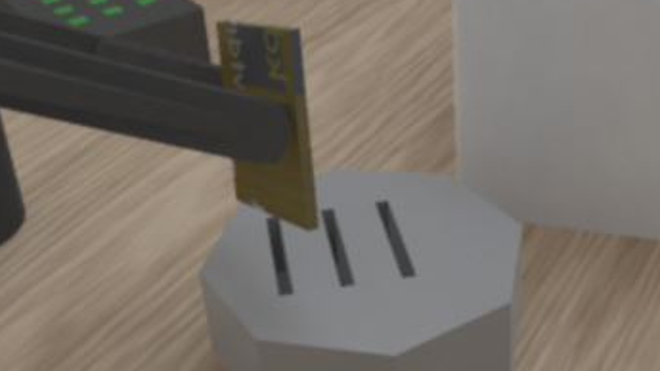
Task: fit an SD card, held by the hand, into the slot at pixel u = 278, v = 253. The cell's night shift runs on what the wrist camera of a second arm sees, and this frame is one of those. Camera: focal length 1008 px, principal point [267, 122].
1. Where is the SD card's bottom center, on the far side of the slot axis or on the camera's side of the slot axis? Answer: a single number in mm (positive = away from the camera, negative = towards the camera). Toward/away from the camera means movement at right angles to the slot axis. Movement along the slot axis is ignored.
-5.6
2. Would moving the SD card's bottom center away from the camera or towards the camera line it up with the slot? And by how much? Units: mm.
Away, 5.6 mm
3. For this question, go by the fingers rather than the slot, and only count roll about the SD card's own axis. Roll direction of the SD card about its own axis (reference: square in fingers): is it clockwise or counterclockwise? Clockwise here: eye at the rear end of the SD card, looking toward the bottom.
Counterclockwise
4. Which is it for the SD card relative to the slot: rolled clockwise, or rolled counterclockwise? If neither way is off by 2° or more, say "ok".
Counterclockwise
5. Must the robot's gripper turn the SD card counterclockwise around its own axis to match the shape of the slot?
No
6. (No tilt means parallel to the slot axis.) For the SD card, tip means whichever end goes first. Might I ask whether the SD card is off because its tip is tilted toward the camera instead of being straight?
Yes
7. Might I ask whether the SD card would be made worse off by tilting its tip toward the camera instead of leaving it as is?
Yes
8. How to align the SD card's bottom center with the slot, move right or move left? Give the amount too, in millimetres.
Left, 0.2 mm
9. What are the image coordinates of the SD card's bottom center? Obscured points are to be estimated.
[275, 214]
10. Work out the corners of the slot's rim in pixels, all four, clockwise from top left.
[265, 217], [278, 216], [293, 294], [279, 296]
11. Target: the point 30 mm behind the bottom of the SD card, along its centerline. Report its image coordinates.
[256, 36]
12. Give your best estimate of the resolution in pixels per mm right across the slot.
5.6
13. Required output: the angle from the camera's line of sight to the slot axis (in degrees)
55°
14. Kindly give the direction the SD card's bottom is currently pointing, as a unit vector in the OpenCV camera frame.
[0.10, 0.97, 0.22]
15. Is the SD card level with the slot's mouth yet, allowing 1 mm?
No
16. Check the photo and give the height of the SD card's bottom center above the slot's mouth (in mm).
11.9 mm
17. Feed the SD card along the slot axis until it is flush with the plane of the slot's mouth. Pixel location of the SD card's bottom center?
[282, 272]
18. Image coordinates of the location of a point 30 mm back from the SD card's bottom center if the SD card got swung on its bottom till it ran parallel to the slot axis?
[254, 50]
